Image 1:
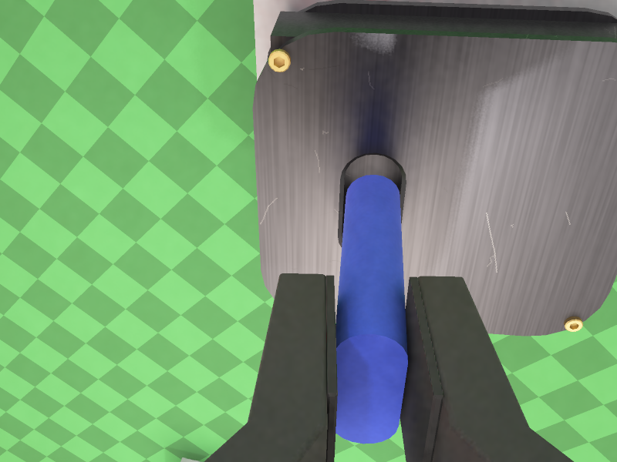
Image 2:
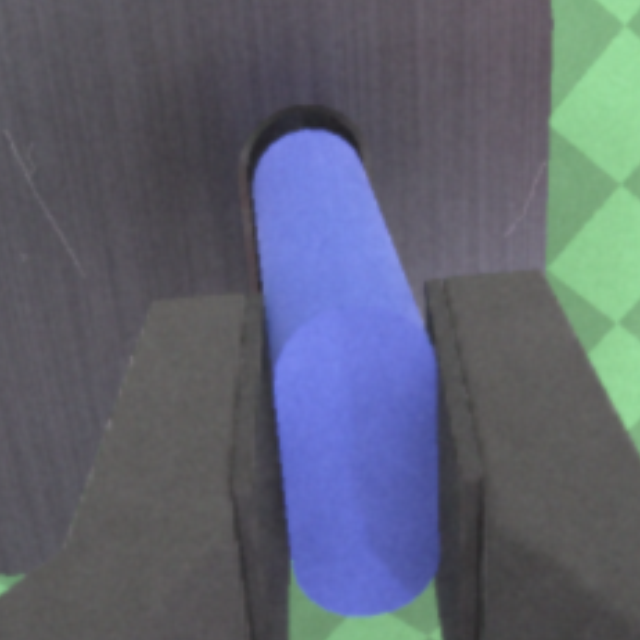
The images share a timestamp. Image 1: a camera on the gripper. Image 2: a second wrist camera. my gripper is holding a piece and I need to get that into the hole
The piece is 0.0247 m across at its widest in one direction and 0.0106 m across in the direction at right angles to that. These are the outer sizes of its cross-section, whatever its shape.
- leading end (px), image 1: (370, 226)
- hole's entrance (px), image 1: (370, 210)
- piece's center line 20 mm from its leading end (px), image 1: (369, 292)
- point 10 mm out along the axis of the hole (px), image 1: (370, 238)
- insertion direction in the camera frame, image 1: [0.09, -0.59, 0.80]
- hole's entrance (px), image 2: (310, 241)
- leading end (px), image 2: (314, 256)
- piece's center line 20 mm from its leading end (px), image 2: (331, 339)
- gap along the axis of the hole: 5.5 mm
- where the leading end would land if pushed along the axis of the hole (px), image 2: (310, 238)
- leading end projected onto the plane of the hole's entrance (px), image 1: (370, 211)
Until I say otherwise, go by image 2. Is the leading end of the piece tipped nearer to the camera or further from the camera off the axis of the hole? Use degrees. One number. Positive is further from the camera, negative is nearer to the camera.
-1
